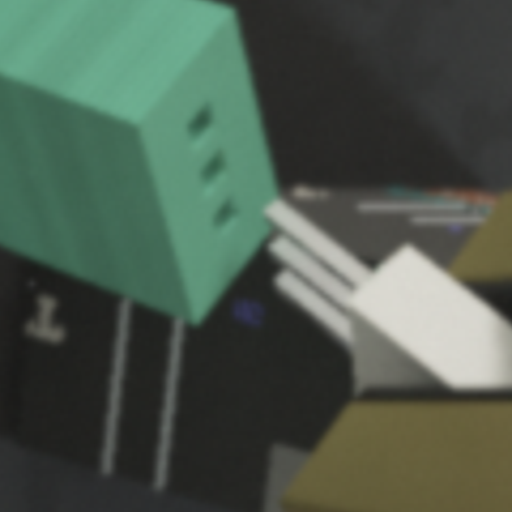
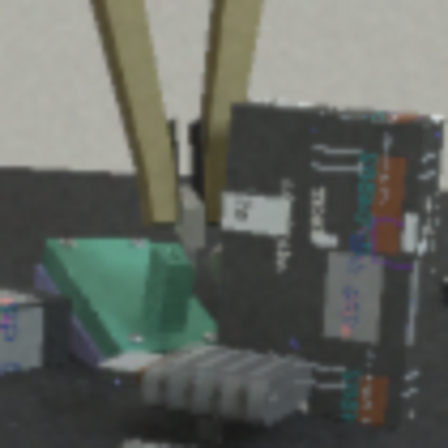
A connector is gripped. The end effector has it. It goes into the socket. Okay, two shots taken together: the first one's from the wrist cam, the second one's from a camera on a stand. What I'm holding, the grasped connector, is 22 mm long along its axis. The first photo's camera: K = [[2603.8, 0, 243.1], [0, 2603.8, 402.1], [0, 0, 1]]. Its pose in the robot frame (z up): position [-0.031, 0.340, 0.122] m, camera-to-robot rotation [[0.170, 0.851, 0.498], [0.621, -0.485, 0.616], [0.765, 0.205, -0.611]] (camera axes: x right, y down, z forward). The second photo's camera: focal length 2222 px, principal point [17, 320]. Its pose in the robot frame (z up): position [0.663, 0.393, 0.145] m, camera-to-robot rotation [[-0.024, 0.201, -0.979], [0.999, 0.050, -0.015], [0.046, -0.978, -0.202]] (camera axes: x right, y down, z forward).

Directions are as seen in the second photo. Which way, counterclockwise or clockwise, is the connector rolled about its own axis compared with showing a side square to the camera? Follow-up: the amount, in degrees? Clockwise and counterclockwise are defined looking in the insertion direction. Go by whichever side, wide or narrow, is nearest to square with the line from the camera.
Can't tell exactly from this view: somewhere between 42° clockwise and 29° counterclockwise. A closer look or another angle would help.

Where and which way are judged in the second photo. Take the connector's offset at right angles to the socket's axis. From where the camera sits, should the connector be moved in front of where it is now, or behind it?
behind

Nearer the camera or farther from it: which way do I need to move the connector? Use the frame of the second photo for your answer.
Farther from it.

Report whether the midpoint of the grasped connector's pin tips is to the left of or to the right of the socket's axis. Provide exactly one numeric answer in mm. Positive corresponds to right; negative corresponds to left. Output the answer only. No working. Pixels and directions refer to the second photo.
5.1

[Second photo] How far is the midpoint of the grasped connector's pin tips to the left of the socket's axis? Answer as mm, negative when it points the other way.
-5.1

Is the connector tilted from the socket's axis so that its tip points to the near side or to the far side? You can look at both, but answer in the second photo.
Far side

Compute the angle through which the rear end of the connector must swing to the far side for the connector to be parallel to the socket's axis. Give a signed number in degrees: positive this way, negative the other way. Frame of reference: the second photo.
14

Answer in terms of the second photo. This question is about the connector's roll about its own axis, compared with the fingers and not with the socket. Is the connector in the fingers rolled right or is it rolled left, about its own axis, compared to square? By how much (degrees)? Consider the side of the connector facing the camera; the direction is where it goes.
Right, 5°

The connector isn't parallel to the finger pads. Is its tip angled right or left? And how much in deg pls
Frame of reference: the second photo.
Right, 13°

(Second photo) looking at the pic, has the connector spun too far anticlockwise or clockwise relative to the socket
anticlockwise
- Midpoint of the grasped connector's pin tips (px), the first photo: [276, 245]
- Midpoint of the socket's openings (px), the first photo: [214, 172]
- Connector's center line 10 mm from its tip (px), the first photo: [410, 352]
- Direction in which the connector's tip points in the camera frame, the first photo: [-0.70, -0.59, 0.40]
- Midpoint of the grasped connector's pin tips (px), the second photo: [190, 261]
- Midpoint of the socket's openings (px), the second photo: [173, 253]
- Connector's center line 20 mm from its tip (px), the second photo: [188, 203]
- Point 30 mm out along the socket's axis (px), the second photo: [187, 156]
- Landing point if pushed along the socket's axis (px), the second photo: [189, 264]
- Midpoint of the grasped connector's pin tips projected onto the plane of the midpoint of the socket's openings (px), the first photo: [263, 240]

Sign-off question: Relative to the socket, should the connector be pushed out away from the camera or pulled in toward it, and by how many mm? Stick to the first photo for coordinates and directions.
In toward the camera, 7.8 mm

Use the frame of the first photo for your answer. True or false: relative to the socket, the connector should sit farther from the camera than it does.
False
